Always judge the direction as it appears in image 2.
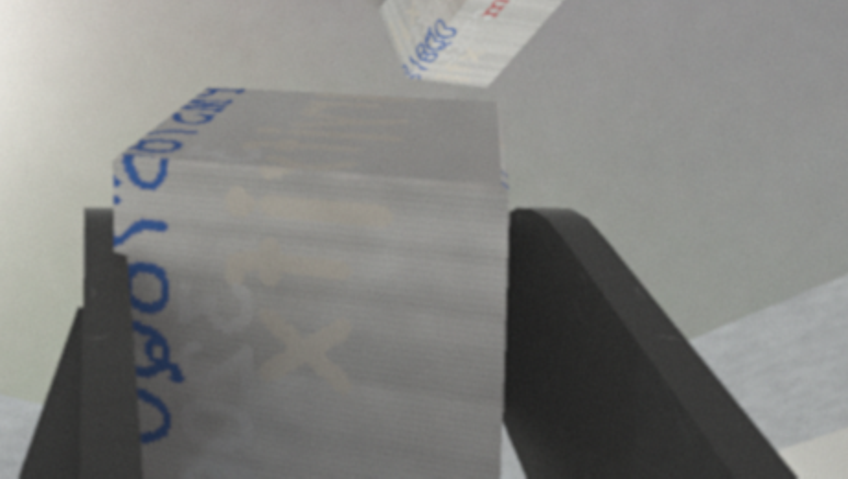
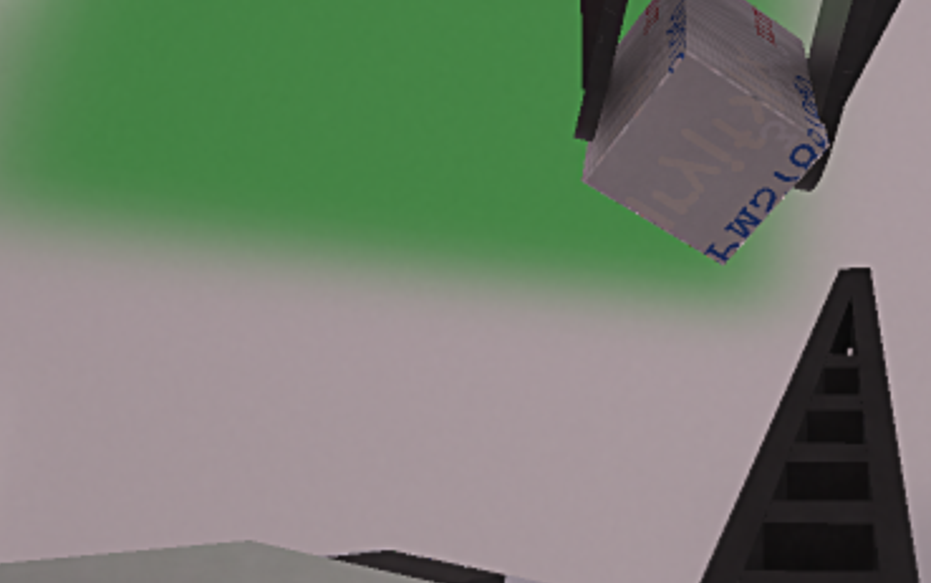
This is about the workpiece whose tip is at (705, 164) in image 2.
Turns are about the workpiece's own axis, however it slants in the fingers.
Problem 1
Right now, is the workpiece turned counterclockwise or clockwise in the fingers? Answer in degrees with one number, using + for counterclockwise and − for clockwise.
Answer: -22
